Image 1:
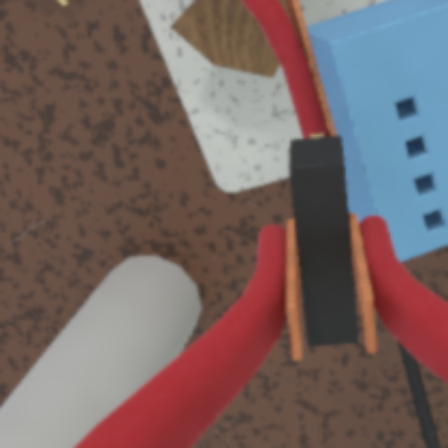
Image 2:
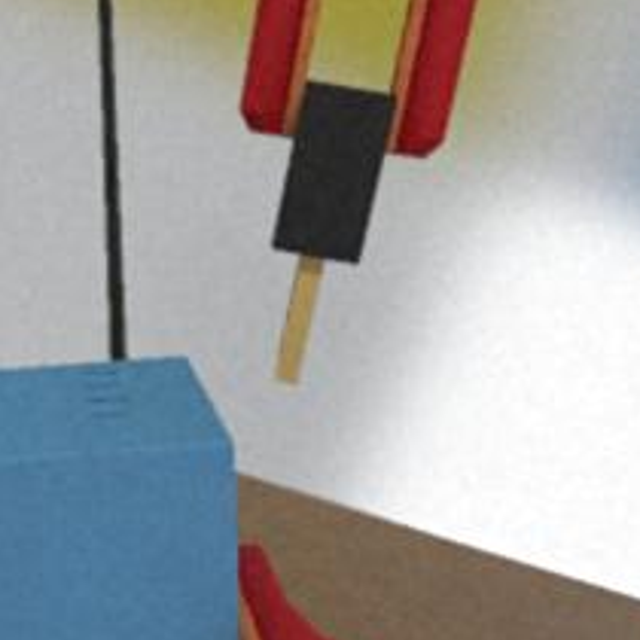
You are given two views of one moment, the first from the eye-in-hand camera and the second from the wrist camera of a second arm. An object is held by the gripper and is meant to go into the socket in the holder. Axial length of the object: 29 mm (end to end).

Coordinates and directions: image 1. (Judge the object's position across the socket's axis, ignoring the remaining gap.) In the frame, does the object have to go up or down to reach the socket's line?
It has to go up in the frame.

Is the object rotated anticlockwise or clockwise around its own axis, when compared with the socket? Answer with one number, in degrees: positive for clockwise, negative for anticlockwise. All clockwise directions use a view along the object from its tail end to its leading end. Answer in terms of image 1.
10

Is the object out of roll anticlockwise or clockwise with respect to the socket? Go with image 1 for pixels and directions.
clockwise

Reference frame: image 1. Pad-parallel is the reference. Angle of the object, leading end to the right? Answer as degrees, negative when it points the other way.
1

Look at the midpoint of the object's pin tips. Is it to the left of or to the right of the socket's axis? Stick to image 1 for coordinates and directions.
left

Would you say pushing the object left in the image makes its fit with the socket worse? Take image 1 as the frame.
Yes

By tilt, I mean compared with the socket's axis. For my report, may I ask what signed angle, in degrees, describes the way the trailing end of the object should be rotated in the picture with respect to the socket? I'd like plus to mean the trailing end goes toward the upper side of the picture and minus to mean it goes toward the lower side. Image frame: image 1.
+5°

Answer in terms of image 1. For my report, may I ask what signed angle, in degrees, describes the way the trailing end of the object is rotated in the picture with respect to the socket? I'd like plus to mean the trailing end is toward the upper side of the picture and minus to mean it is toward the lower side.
-5°

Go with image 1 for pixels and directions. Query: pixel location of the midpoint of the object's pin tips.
[322, 199]

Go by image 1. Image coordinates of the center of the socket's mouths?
[421, 166]

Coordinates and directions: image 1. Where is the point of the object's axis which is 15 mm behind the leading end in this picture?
[323, 228]

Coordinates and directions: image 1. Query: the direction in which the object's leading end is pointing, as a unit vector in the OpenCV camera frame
[-0.01, -0.42, 0.91]

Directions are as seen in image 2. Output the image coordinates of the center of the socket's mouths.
[105, 389]

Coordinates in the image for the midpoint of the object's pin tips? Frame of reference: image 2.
[287, 366]

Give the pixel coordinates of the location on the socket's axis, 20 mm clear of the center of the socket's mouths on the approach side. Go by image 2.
[93, 207]

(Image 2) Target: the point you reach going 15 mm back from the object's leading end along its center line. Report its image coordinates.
[317, 231]

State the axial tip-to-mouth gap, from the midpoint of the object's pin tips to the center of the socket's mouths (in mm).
1.2

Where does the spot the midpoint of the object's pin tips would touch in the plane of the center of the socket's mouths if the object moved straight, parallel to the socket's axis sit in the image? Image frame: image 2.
[287, 377]

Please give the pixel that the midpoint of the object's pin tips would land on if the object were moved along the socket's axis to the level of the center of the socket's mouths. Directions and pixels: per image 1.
[321, 198]

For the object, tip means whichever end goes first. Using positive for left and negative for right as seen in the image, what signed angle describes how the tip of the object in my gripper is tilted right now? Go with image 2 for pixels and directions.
13°

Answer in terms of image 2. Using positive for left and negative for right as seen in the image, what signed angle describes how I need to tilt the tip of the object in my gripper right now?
-13°

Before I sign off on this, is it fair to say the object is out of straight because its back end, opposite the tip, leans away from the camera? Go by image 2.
Yes

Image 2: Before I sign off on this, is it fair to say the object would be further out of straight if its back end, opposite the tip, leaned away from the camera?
Yes

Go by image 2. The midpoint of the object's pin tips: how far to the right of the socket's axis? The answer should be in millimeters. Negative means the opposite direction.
21.0
